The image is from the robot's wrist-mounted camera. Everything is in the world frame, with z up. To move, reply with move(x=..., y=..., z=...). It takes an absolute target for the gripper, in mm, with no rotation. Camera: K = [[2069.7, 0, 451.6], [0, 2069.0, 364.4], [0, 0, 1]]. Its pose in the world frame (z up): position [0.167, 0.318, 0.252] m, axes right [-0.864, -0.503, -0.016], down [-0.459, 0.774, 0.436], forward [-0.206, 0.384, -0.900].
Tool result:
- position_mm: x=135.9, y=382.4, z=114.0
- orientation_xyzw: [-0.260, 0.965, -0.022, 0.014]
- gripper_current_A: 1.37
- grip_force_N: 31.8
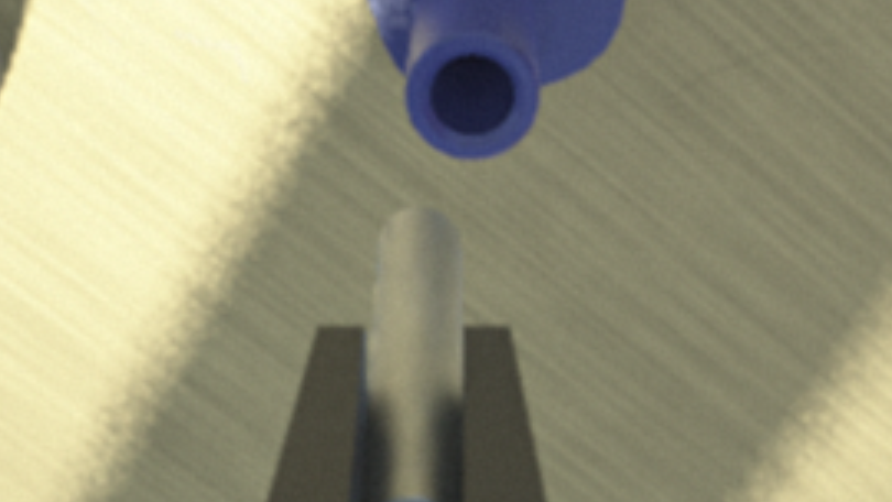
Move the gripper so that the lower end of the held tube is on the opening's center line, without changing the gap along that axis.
move(x=134.6, y=376.0, z=114.0)

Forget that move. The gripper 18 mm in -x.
move(x=117.9, y=382.4, z=114.0)
